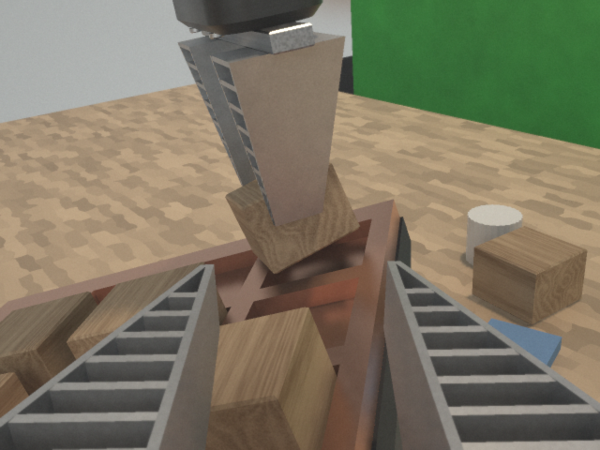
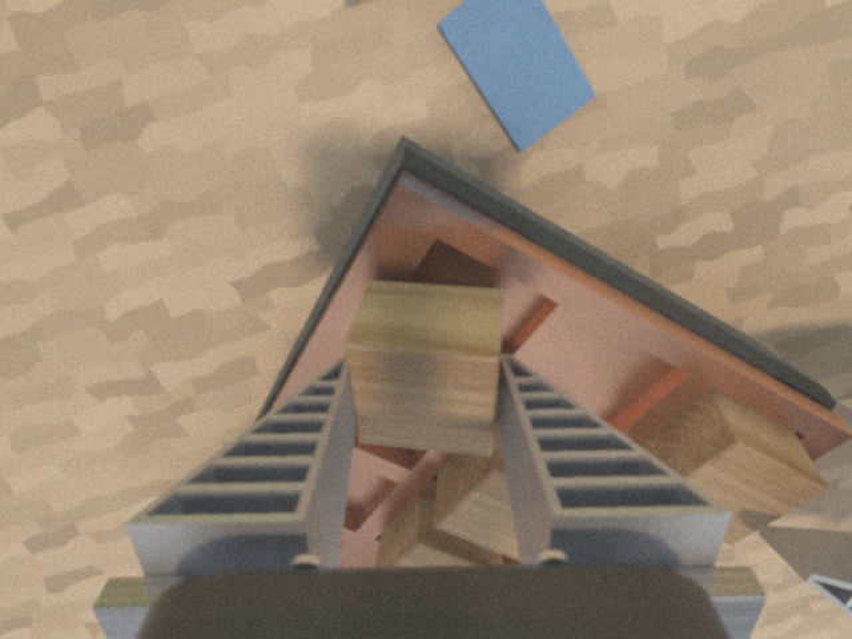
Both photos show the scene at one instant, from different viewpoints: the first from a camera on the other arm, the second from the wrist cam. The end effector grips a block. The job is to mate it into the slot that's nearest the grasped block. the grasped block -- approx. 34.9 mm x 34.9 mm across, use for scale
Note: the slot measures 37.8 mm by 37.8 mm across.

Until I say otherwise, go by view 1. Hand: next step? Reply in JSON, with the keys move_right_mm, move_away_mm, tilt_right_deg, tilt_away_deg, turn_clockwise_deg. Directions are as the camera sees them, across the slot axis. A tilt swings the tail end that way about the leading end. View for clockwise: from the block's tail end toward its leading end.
{"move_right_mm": 3.4, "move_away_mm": -6.1, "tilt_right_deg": 4, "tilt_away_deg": -3, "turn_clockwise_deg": 30}

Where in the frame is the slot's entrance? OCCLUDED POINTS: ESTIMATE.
(318, 252)

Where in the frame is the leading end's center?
(304, 241)

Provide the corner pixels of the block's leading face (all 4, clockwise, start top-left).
(256, 253), (328, 214), (358, 228), (276, 273)

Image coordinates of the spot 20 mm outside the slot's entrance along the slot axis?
(299, 203)

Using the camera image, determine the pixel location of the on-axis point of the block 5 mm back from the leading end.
(298, 230)

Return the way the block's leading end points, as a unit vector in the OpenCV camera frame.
[0.41, 0.87, 0.28]

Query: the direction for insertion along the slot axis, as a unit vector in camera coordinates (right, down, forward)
[0.34, 0.88, 0.34]

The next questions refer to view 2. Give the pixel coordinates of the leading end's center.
(436, 334)

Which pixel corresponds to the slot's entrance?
(461, 321)

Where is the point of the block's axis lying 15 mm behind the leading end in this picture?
(428, 372)

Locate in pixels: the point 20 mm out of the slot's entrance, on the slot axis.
(459, 369)

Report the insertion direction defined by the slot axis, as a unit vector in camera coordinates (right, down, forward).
[0.08, -0.60, 0.80]

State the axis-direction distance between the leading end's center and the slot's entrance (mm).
3.4 mm

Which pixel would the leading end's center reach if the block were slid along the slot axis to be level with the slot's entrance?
(437, 326)

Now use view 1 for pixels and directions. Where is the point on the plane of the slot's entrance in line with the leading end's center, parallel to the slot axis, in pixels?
(307, 249)
